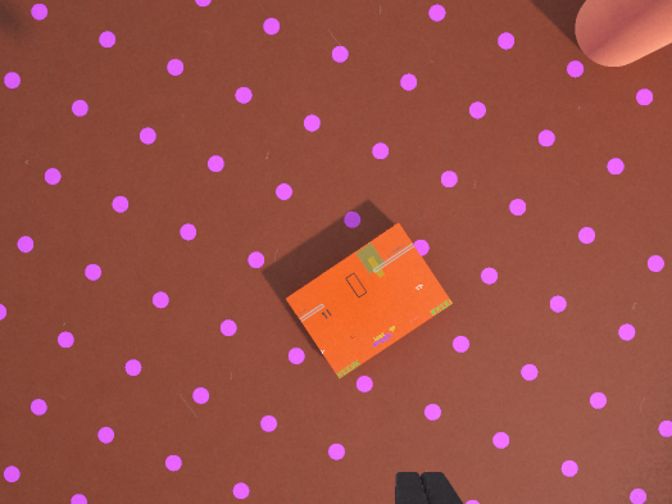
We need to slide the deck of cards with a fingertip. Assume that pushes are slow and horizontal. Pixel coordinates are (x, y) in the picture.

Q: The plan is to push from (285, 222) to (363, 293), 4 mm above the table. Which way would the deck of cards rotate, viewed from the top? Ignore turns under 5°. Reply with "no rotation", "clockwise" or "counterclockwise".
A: no rotation
